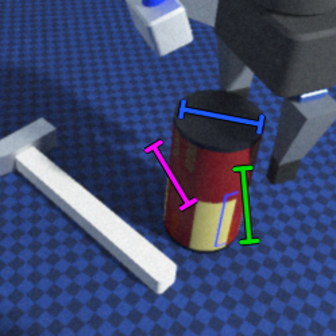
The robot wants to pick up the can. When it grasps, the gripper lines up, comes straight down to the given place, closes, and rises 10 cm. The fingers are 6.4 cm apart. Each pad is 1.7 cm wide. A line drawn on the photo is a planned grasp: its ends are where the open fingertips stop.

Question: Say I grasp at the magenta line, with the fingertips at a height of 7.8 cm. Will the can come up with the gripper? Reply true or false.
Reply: false
